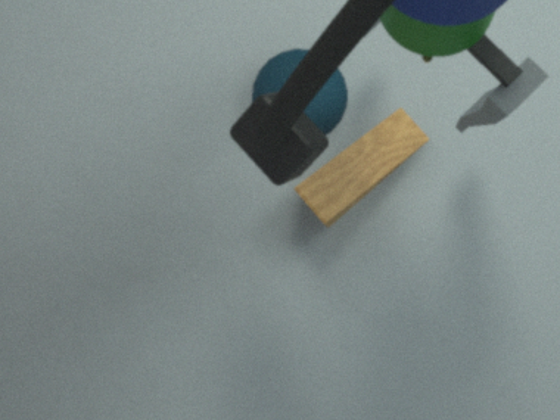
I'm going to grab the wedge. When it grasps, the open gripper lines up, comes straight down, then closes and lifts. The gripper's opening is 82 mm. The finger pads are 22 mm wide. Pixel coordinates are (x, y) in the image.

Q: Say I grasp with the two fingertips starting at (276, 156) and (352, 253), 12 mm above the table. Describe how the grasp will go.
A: It's held firmly, and lifts cleanly.
